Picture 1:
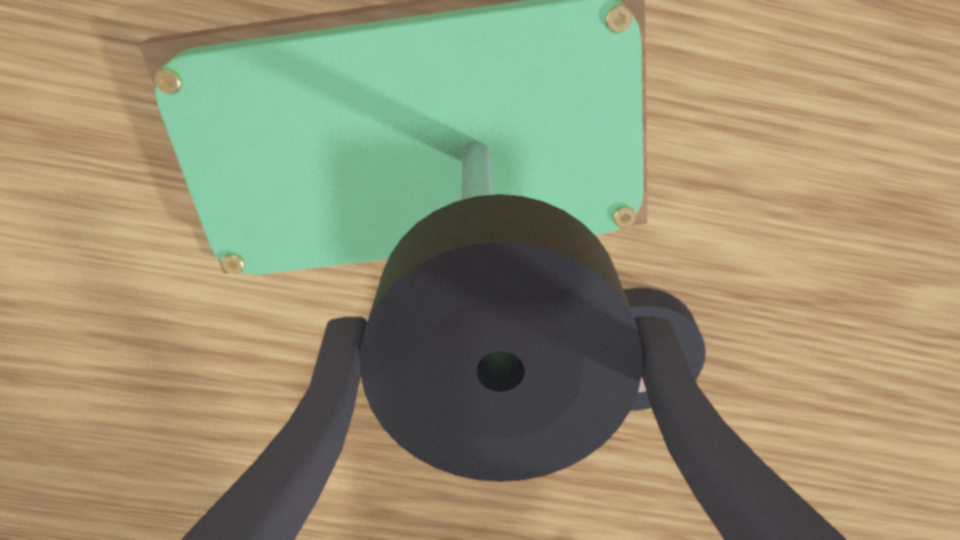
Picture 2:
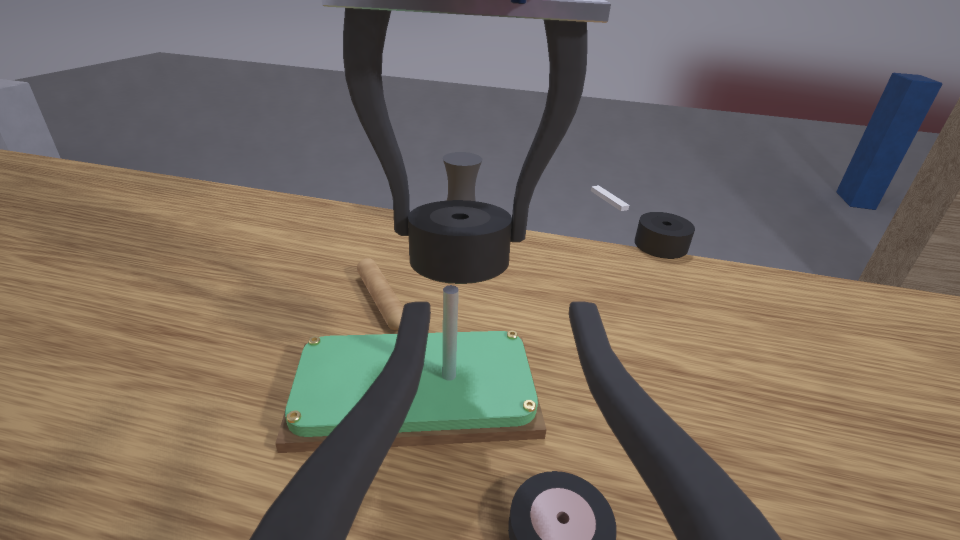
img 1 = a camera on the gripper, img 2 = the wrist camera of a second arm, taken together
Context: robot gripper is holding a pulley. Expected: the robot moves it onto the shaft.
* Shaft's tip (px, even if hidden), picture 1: (477, 261)
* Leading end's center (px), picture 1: (498, 307)
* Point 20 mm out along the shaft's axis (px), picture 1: (479, 318)
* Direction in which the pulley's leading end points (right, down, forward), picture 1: [0.02, -0.43, 0.90]
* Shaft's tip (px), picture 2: (450, 289)
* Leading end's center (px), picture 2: (459, 261)
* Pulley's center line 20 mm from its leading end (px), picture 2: (460, 219)
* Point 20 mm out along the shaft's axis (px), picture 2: (451, 252)
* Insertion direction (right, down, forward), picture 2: [-0.05, 0.84, 0.54]
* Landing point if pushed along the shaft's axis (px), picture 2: (458, 290)
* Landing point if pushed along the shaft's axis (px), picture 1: (496, 262)
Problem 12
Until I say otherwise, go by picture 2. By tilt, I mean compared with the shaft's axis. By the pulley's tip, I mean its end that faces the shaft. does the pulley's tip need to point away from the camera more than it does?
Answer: yes
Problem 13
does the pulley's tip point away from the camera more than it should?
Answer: no
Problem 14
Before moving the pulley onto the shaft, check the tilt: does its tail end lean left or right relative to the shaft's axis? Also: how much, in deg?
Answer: Left, 1 degree
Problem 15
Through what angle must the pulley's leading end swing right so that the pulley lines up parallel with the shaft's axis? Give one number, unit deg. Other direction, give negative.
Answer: -1
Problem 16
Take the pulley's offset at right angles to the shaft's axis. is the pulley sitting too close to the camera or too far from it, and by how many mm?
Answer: too close to the camera, 0.6 mm
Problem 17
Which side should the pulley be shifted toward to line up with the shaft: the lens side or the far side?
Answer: the far side
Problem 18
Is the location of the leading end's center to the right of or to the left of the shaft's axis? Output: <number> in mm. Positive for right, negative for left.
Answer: 3.7
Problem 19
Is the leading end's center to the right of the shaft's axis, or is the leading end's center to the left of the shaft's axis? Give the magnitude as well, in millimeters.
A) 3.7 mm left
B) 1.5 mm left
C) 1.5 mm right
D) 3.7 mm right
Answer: D
